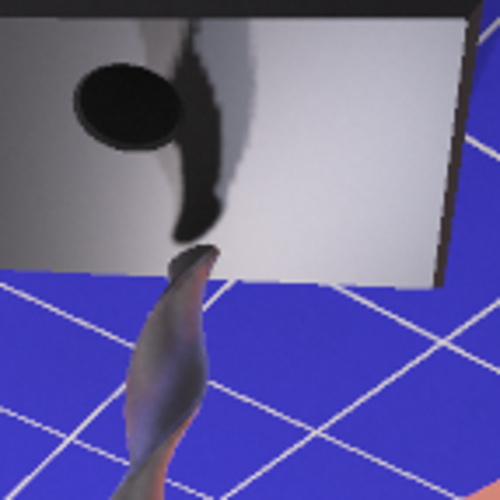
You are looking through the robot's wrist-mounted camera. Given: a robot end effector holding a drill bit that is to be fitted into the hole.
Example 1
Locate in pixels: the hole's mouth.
(128, 109)
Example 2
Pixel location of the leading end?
(192, 261)
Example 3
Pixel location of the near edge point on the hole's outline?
(135, 69)
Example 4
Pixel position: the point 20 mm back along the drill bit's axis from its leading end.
(164, 392)
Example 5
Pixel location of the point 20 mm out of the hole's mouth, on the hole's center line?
(99, 236)
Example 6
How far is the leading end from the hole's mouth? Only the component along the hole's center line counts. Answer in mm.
3.7 mm
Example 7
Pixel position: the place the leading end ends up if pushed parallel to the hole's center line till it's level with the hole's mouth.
(196, 240)
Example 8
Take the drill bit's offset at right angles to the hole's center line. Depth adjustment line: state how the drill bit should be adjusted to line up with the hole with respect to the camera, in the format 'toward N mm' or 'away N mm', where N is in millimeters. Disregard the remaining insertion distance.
toward 20.4 mm
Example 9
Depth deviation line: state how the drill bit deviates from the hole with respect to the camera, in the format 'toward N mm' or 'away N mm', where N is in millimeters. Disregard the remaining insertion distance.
away 20.4 mm
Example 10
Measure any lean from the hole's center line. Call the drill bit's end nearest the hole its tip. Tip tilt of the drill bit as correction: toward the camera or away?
As correction, the tip should be tilted 8° away from the camera.
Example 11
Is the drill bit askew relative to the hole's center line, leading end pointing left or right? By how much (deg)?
1° right
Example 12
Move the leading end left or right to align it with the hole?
left
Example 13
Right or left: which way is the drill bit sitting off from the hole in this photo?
right
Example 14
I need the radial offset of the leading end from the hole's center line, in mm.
23.7
